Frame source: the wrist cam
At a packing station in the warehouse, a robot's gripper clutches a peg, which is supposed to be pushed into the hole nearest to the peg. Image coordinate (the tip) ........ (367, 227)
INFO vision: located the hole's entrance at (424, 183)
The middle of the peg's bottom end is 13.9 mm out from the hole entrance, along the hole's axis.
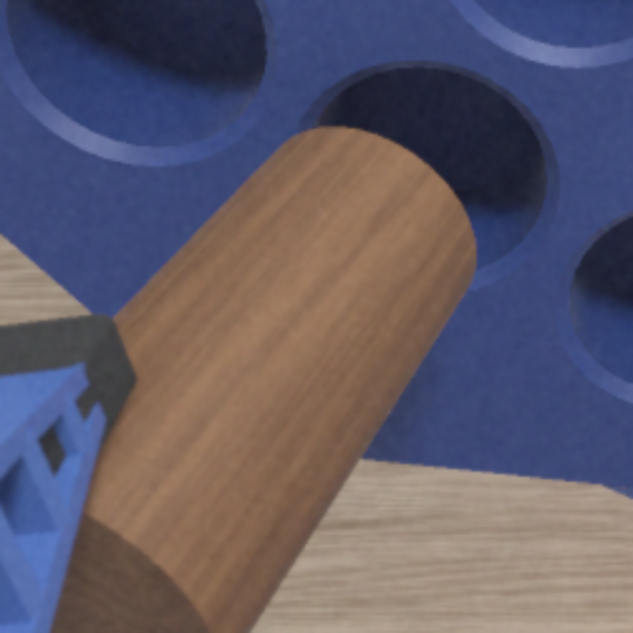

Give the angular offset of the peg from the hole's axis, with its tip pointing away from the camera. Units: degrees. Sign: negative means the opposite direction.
-10.9
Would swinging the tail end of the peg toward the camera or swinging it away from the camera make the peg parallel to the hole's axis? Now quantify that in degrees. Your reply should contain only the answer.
toward, 10.9 degrees
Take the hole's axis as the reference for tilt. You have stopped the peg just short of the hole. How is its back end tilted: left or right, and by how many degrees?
Left, 15.2°
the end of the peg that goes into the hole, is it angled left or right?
right
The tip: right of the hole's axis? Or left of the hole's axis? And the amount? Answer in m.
left, 0.006 m
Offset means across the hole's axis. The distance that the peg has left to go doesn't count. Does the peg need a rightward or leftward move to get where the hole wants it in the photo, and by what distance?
Rightward, 6 mm
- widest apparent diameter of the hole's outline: 246 px
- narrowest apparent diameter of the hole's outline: 208 px
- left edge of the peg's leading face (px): (264, 176)
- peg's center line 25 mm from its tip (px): (268, 353)
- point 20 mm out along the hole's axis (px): (403, 262)
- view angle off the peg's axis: 47.4 degrees
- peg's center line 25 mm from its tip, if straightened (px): (329, 345)
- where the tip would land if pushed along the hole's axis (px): (384, 174)
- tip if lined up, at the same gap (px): (410, 236)
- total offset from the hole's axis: 0.006 m
